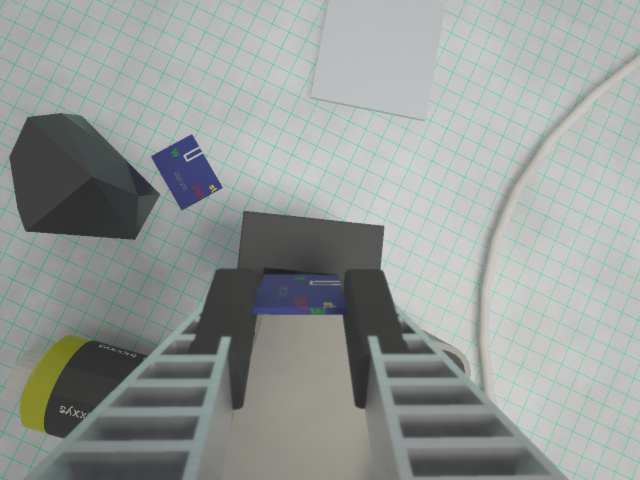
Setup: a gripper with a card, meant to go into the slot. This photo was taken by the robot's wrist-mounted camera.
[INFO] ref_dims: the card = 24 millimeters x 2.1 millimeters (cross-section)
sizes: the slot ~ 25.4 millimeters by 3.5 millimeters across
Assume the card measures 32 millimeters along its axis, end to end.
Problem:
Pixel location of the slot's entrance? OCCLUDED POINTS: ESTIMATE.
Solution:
[300, 276]
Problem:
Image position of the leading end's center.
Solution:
[301, 277]
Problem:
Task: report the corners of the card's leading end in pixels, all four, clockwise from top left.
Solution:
[264, 274], [337, 274], [337, 280], [264, 280]
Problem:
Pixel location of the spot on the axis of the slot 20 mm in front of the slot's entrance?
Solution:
[301, 279]
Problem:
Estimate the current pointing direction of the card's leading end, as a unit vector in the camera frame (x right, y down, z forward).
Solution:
[-0.02, -0.18, 0.98]
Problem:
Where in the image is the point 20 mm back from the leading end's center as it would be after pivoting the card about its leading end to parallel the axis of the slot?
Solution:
[302, 280]
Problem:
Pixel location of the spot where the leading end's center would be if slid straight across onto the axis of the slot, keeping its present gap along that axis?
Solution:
[300, 277]
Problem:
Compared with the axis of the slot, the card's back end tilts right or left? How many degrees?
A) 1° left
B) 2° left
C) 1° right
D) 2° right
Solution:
B
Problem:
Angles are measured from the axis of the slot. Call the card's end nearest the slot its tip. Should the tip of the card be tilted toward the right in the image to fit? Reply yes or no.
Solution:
no
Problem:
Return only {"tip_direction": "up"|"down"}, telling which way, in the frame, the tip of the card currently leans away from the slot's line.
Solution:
{"tip_direction": "up"}
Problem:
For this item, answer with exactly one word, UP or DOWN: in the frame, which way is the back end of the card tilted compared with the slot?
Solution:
DOWN
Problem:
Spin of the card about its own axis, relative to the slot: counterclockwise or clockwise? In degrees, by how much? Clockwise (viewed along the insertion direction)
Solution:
6° counterclockwise
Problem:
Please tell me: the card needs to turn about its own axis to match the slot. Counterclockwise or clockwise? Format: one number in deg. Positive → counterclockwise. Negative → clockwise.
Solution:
-6
